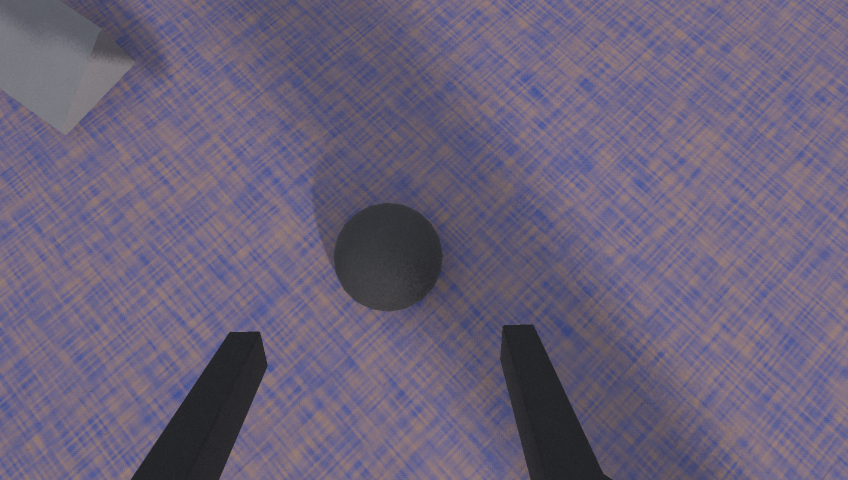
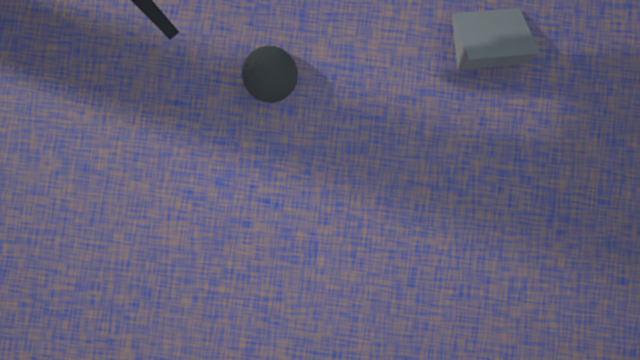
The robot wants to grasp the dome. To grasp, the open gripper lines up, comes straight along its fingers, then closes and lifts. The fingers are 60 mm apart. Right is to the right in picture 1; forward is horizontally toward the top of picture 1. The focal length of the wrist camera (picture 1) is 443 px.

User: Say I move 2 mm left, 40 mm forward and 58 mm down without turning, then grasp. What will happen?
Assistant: It's held firmly, and lifts cleanly.
